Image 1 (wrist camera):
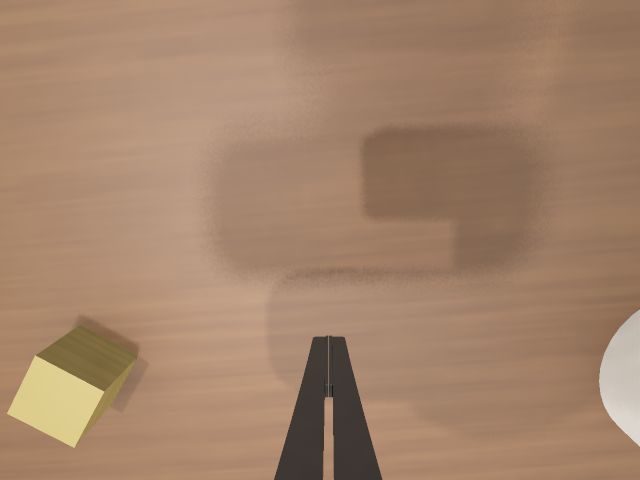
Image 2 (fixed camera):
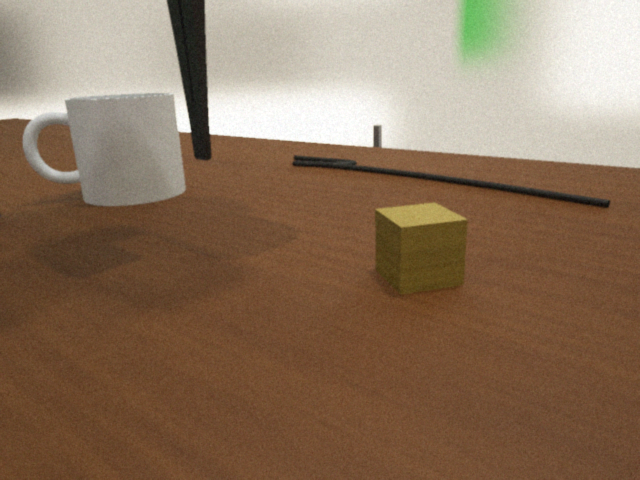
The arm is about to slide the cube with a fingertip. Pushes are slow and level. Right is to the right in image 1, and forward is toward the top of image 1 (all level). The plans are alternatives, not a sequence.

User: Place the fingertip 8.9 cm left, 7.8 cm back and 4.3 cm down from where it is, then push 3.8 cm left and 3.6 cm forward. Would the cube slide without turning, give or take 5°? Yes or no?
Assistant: No

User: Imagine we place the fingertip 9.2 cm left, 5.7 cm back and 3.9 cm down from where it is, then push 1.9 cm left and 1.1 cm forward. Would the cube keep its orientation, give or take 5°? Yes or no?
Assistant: Yes

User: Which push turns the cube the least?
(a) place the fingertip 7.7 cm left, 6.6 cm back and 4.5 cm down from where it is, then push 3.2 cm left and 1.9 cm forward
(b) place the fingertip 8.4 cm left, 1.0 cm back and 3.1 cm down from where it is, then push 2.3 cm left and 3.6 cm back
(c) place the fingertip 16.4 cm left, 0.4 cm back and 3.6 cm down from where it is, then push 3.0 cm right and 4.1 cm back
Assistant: (a)

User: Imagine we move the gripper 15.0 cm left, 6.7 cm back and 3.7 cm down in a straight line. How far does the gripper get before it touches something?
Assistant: About 10.7 cm

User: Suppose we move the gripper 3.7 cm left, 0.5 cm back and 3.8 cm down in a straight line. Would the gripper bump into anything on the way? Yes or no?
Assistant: No
